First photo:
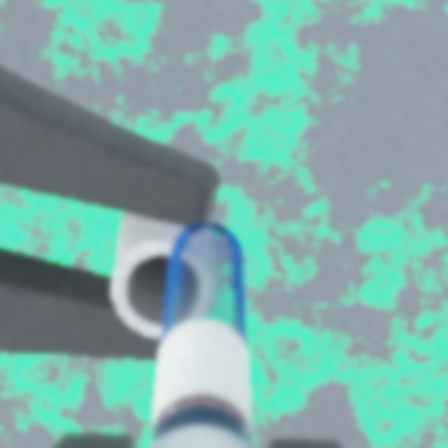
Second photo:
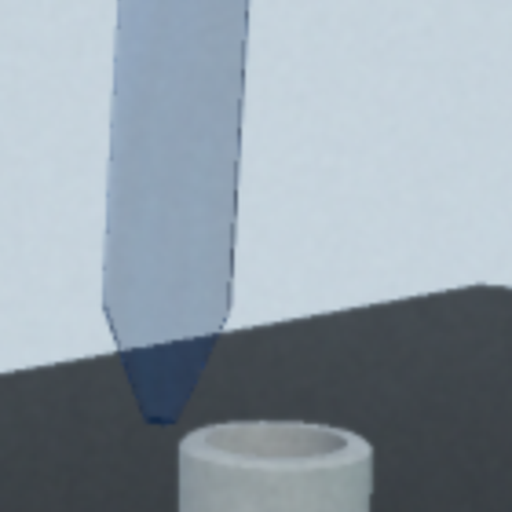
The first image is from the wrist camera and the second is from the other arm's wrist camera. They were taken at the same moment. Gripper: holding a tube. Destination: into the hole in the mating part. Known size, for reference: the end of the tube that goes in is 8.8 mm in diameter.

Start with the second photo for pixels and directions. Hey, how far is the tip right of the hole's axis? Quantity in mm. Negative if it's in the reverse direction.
-7.8

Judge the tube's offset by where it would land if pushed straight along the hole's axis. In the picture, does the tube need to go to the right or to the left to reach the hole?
It needs to go to the right.

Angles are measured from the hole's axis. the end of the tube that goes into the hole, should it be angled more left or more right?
right

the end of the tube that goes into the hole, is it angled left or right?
left

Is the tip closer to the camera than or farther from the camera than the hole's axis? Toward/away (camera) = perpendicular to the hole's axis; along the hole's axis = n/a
Farther

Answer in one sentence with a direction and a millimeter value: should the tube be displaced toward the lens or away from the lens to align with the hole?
It should be displaced 4.3 mm toward the lens.
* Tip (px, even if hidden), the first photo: (207, 236)
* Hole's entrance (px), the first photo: (163, 290)
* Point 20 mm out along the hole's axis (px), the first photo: (160, 346)
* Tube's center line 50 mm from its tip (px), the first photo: (202, 402)
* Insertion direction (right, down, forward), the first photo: [-0.03, -0.24, 0.97]
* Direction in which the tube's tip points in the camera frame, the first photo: [-0.01, -0.27, 0.96]
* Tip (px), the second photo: (160, 421)
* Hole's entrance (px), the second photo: (276, 440)
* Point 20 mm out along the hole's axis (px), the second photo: (284, 137)
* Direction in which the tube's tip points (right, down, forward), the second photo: [-0.06, 0.99, 0.14]
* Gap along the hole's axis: 0.2 mm
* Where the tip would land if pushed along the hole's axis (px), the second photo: (160, 424)
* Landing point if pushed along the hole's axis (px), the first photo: (207, 236)

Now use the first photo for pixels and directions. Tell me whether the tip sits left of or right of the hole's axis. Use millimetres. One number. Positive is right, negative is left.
+5.4
